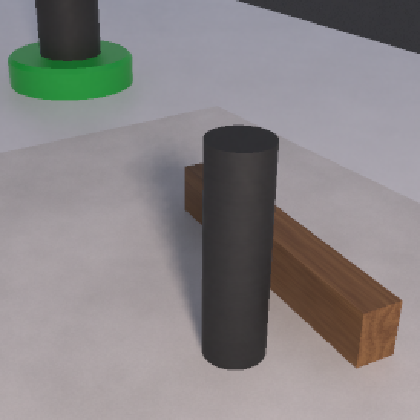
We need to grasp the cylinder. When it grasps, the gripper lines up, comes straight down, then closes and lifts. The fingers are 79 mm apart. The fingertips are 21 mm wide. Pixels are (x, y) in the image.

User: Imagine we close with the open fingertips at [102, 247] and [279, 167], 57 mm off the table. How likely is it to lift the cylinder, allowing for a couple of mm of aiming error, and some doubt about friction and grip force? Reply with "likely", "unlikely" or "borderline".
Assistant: likely
